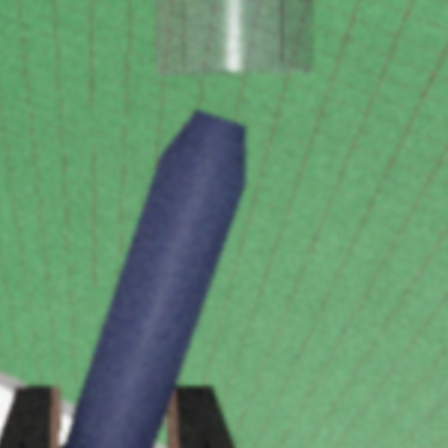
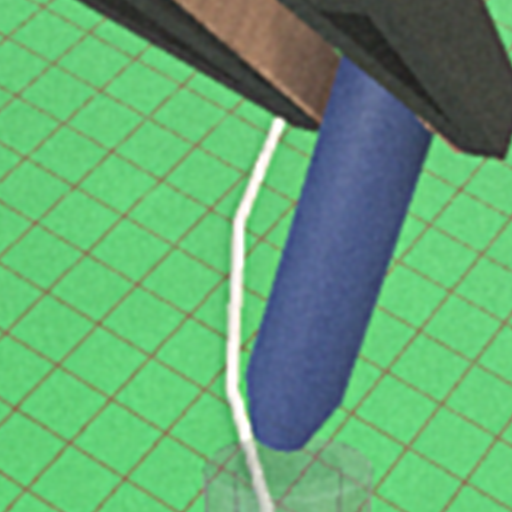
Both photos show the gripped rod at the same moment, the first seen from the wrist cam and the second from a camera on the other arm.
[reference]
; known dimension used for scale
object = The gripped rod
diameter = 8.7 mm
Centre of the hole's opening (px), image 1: (233, 73)
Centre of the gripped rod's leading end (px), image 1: (220, 117)
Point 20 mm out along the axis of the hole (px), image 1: (231, 277)
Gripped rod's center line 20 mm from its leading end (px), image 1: (153, 313)
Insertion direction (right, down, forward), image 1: [-0.01, -0.99, -0.14]
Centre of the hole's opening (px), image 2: (288, 464)
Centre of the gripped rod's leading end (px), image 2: (278, 435)
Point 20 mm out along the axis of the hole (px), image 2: (288, 248)
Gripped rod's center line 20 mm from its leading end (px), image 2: (343, 234)
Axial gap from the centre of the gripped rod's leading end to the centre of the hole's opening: 4.1 mm
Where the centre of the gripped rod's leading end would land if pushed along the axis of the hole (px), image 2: (278, 479)
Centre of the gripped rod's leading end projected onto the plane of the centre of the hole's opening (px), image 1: (221, 73)
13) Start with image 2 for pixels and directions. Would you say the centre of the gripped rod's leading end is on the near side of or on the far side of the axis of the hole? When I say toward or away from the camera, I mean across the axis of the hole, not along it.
Near side
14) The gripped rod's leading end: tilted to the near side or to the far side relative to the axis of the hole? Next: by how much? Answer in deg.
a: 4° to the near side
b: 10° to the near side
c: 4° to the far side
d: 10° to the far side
d
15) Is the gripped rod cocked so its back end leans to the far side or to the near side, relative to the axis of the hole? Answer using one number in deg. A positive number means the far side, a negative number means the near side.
-10
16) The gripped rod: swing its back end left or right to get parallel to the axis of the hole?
Left
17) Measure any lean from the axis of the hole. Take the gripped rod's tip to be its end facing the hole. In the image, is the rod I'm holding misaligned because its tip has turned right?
No
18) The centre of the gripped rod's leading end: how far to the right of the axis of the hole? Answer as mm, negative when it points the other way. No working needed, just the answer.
-0.9
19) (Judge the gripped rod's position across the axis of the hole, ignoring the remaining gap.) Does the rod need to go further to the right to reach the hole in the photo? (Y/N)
Y
